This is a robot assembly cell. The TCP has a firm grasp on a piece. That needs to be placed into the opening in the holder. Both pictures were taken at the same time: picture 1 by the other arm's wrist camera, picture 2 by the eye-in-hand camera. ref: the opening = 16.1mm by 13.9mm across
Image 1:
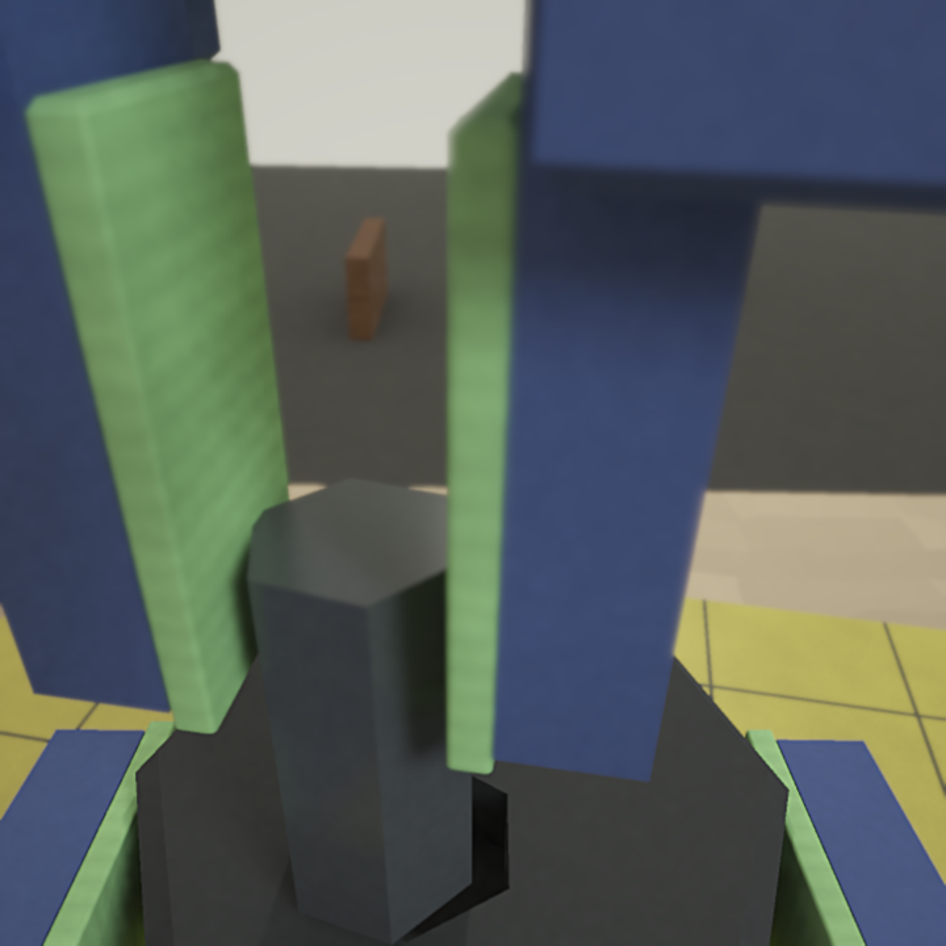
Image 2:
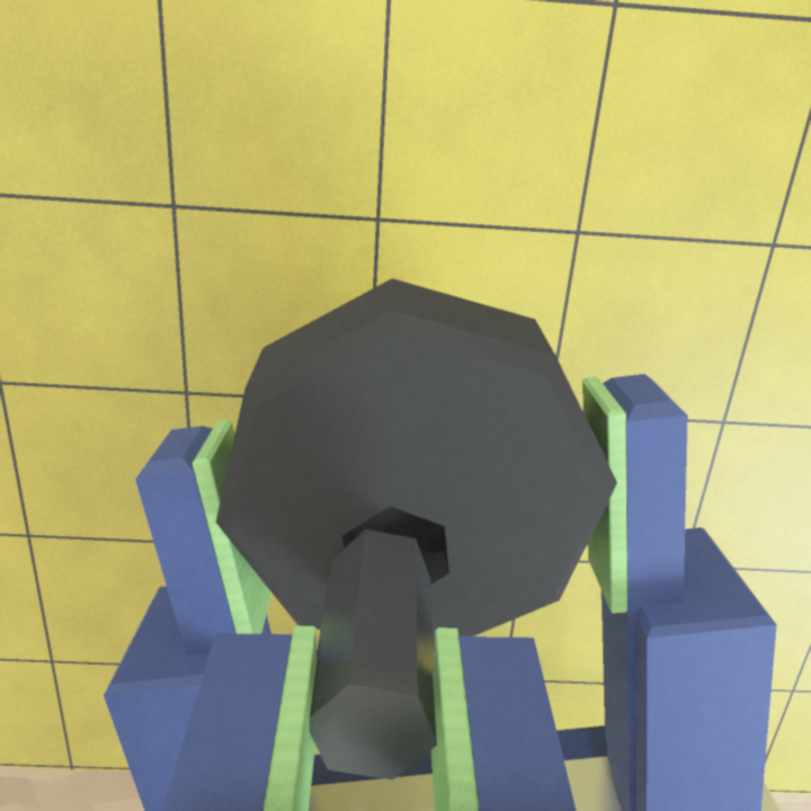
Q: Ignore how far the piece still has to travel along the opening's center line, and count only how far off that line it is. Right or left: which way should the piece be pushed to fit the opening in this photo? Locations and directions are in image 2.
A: It should be pushed to the right.
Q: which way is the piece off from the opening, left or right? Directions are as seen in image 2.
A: left
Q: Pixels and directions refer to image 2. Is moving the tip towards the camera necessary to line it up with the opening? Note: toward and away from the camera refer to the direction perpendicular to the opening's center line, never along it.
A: Yes
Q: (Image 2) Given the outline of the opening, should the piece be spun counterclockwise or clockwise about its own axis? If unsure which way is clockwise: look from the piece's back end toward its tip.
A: Clockwise
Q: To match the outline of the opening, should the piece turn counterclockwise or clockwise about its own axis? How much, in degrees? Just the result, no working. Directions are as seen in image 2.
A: Clockwise, 12 degrees
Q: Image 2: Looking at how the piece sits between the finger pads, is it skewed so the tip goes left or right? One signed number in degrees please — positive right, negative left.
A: 2
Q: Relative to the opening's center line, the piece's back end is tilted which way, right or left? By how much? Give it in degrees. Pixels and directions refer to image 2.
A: Left, 1 degree
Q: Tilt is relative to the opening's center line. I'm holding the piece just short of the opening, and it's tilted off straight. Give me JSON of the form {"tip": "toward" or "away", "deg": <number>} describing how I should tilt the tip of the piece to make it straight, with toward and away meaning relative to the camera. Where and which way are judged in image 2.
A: {"tip": "toward", "deg": 3}
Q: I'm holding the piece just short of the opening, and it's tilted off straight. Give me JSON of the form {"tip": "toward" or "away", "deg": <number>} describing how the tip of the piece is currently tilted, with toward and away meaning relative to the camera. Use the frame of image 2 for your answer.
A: {"tip": "away", "deg": 3}
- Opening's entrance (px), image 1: [415, 836]
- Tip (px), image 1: [382, 854]
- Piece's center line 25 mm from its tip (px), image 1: [360, 571]
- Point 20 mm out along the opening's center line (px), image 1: [410, 634]
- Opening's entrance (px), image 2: [396, 555]
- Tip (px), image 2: [381, 570]
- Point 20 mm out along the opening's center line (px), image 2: [397, 666]
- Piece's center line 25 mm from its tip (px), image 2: [372, 713]
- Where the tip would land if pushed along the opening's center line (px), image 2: [381, 567]
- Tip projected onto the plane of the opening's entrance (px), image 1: [382, 858]
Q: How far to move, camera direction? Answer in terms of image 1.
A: 2 mm away from the camera.
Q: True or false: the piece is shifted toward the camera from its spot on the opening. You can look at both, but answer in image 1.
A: True
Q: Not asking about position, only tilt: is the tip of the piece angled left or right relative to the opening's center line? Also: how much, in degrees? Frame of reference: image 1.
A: Right, 1 degree
